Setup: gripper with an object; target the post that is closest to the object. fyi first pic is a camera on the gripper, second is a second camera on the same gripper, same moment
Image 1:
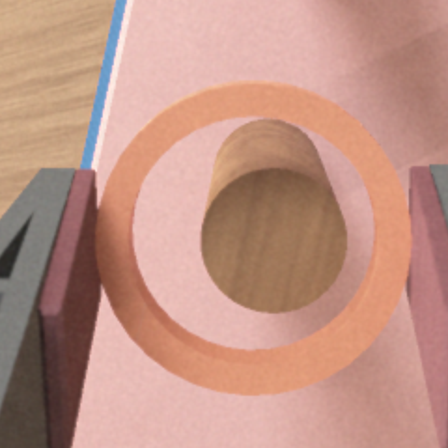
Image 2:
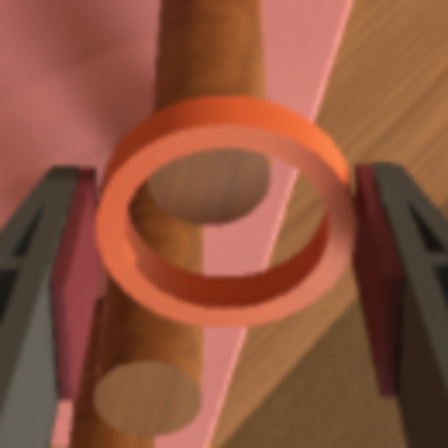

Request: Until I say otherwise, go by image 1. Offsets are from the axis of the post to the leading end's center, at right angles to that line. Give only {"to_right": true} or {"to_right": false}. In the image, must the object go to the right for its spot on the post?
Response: {"to_right": true}
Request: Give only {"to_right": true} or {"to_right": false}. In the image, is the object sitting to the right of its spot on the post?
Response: {"to_right": false}
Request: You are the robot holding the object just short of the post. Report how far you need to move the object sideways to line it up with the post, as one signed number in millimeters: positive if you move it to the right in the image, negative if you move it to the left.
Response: +2.0 mm
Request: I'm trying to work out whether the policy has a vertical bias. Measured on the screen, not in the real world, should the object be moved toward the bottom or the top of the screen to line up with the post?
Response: Bottom
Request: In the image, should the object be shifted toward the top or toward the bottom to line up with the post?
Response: Toward the bottom
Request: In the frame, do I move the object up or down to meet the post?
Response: down
